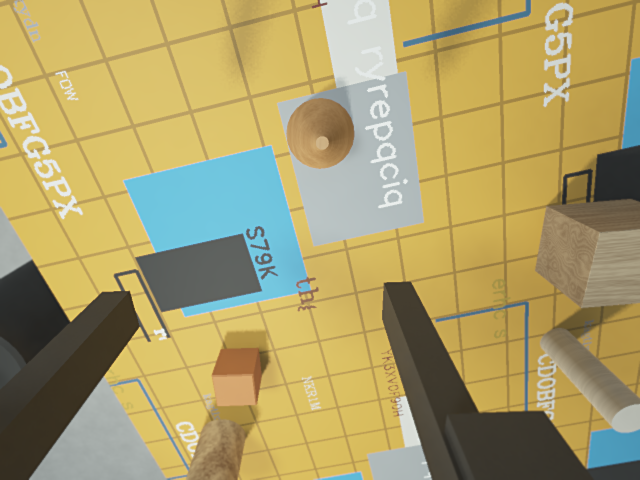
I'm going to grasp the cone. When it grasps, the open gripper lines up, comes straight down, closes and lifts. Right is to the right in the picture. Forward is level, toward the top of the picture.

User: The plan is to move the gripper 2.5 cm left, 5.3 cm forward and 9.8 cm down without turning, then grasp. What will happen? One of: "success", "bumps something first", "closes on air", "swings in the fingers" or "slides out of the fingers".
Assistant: bumps something first

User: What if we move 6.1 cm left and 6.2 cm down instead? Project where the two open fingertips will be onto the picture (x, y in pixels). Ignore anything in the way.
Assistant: [76, 245] and [252, 239]
